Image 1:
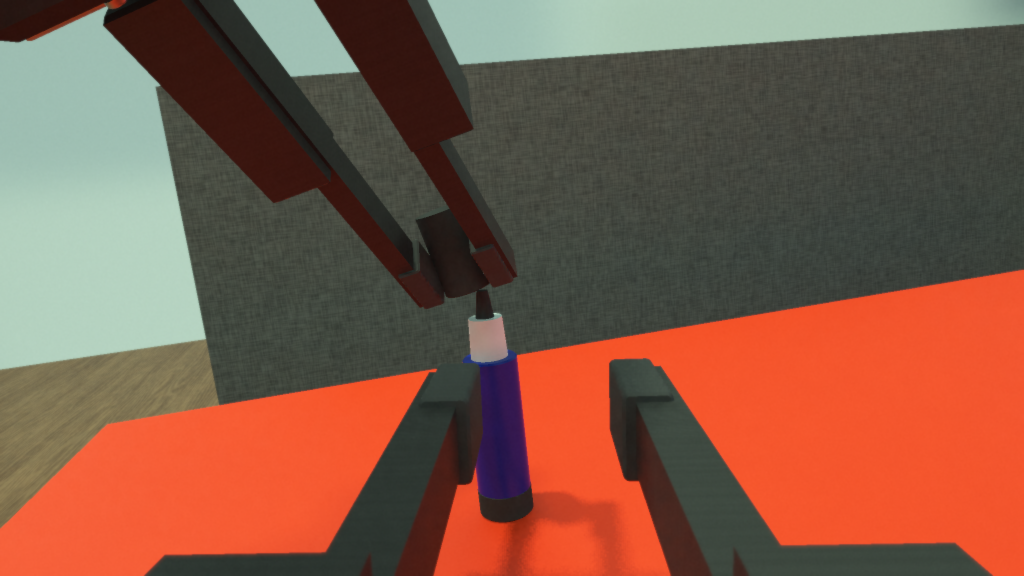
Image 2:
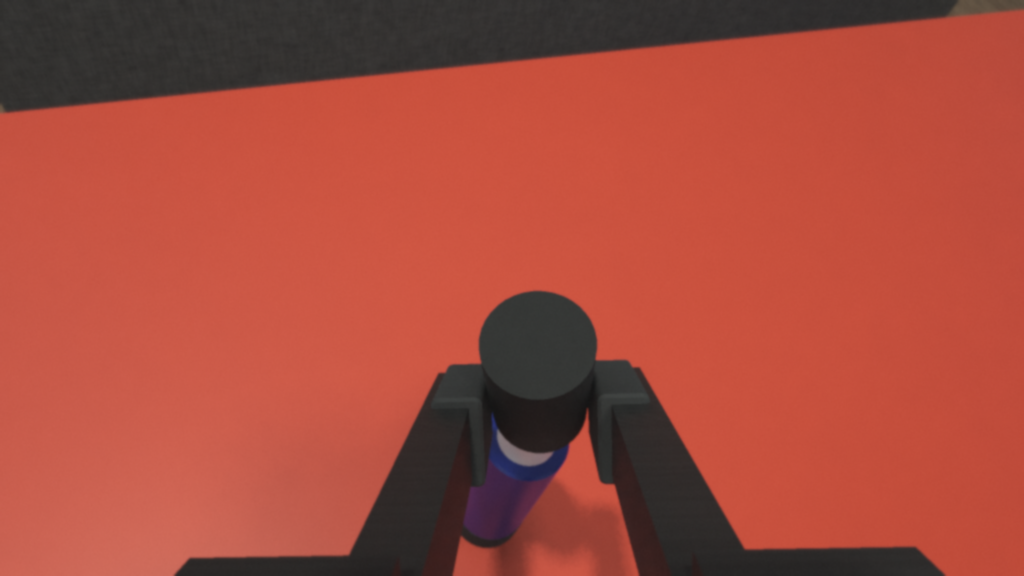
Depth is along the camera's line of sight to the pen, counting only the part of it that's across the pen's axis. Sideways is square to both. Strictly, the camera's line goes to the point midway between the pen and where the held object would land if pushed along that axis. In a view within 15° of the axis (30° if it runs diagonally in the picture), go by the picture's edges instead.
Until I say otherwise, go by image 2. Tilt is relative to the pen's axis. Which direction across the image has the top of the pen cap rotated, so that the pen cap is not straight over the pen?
Left
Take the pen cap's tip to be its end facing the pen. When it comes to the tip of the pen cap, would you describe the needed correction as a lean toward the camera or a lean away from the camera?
Toward
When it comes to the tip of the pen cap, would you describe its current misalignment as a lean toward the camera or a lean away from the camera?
Away
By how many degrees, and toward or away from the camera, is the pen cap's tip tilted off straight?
11.0 degrees, away from the camera.
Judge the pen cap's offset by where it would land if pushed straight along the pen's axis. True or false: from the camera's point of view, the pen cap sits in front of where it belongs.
True
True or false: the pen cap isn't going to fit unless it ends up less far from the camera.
False
